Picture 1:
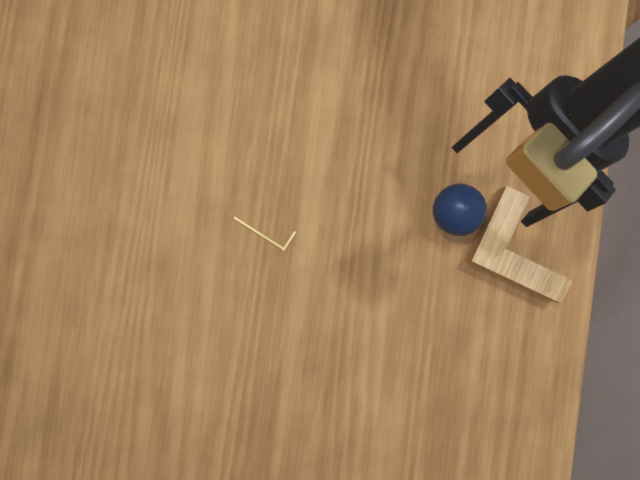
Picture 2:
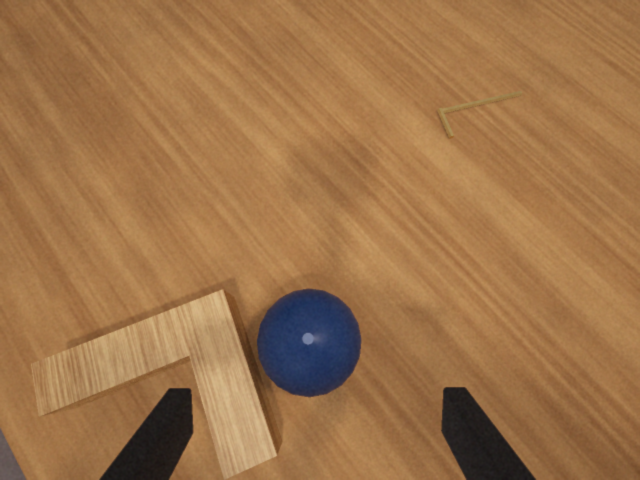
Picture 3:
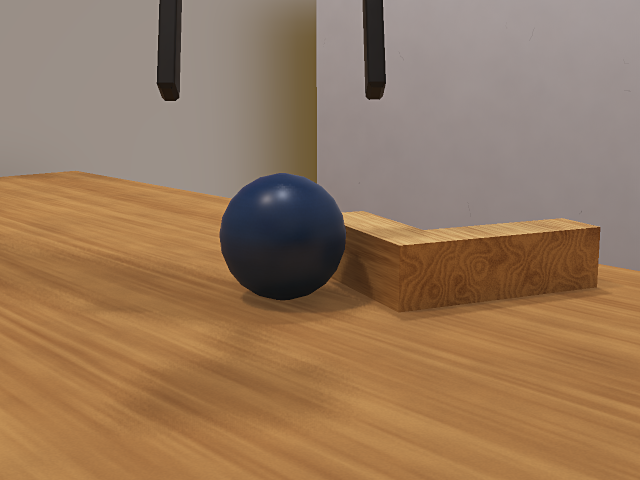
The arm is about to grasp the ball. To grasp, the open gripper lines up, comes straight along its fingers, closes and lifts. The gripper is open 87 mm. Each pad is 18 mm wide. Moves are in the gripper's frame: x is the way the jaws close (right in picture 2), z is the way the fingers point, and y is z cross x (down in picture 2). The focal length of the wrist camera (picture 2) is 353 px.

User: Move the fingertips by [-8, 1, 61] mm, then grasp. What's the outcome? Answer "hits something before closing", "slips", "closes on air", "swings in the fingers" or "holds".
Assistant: holds

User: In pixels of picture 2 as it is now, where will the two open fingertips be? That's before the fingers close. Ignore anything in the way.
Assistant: [220, 339] and [385, 339]

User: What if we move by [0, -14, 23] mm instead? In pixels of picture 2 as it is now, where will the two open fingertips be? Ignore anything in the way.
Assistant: [211, 343] and [422, 342]

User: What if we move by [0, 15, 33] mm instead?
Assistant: [221, 395] and [413, 395]

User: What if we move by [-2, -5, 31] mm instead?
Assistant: [213, 354] and [411, 353]

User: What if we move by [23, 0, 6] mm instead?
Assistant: [263, 397] and [497, 396]
